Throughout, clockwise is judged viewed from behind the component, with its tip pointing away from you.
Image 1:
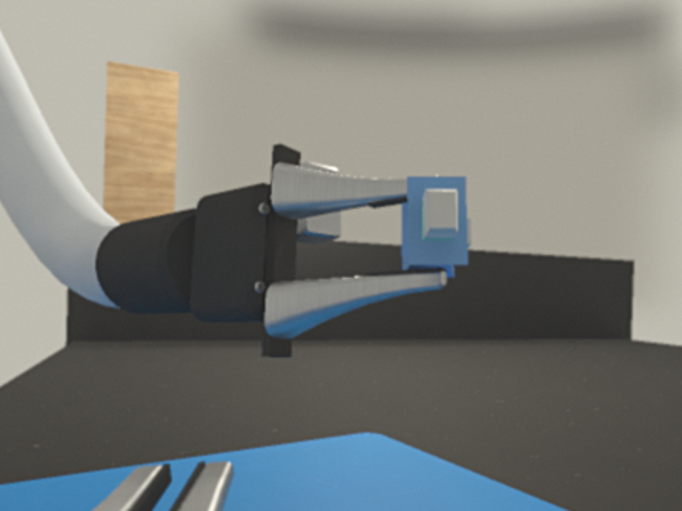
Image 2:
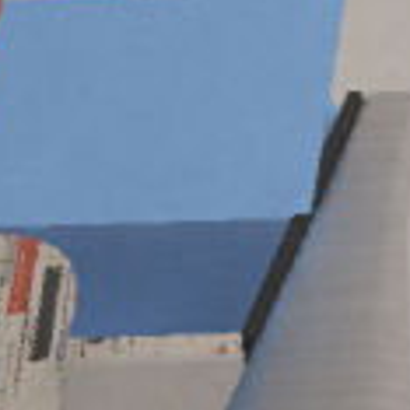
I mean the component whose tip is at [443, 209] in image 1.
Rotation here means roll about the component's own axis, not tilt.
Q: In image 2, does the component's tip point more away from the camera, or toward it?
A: away

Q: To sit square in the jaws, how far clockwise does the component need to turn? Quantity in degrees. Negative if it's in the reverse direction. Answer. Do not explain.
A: -2
